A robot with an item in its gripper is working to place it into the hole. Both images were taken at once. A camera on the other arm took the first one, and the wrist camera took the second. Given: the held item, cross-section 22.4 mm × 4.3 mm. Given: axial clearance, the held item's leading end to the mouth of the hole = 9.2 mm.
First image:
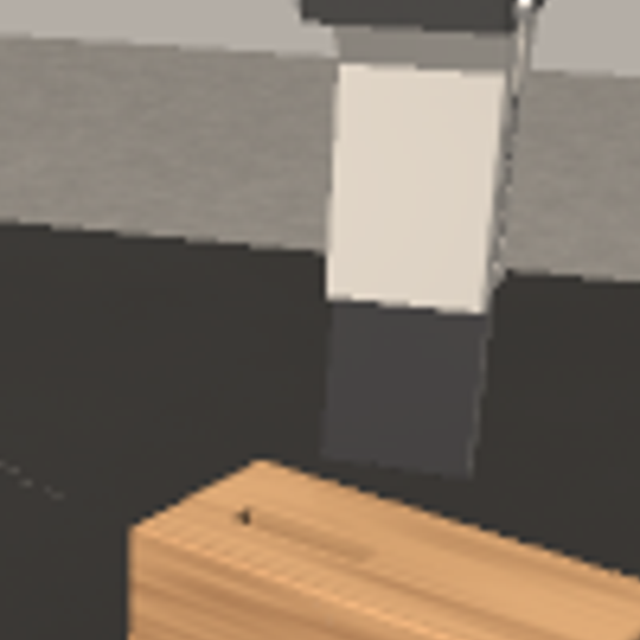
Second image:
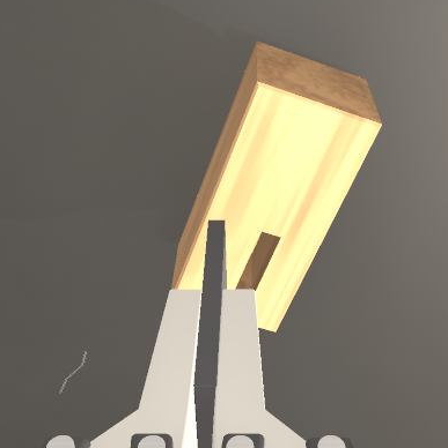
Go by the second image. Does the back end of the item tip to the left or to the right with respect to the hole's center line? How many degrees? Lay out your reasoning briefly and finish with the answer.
Tip at (218, 254)
50 mm back along its center line: (208, 401)
If it were straight, that would be at (206, 402)
The difference has a component of 2.3 px to the right
At about 4.93 px/mm, that's 2.3 / 4.93 = 0.5 mm
Its back end leans asin(0.5 / 50) = 1° that way, so its tip points to the left
=> Right, 1°
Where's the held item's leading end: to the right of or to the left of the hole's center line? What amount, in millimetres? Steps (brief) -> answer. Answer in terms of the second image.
Tip at (218, 254), hole at (256, 266)
Gap along the axis ≈ 9.2 mm
Pushed straight in, it lands at (219, 234)
Its miss has a component of 37.9 px to the left
Scale that way ≈ 3.56 px/mm
Offset = 37.9 / 3.56 = 10.6 mm
=> Left, 10.6 mm
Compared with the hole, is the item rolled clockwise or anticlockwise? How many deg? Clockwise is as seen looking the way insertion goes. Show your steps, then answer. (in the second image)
Across its tip, its midline runs from (209, 254) to (226, 254)
Matched to the hole, that would run from (210, 252) to (225, 256)
So it's rolled about 20° anticlockwise
=> Anticlockwise, 20°
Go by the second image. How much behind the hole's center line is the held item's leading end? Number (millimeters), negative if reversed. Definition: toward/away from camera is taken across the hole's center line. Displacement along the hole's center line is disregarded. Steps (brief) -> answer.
The second image: tip at (218, 254), hole at (256, 266)
The first image: tip at (396, 463), hole at (303, 534)
Let g be the gap along the axis, d the offset away from the second image's camera, and s the offset to the right in the second image
s ≈ -10.6 mm
In the second image it looks -3.2 mm out along the axis: 0.61 g + 0.79 d + 0.03 s = -3.2
In the first image it looks 11.5 mm out along the axis: 0.9 g + 0.11 d - 0.42 s = 11.5
Solving: g = 9.1 mm, d = -10.7 mm
=> -10.7
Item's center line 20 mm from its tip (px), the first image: (408, 339)
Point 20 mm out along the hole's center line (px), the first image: (312, 412)
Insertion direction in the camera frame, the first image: [0.01, 0.86, 0.51]
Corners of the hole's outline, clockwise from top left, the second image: (261, 231), (281, 237), (251, 299), (232, 294)
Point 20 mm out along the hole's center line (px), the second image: (256, 314)
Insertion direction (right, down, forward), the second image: [0.00, -0.51, 0.86]
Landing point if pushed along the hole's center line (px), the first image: (390, 518)
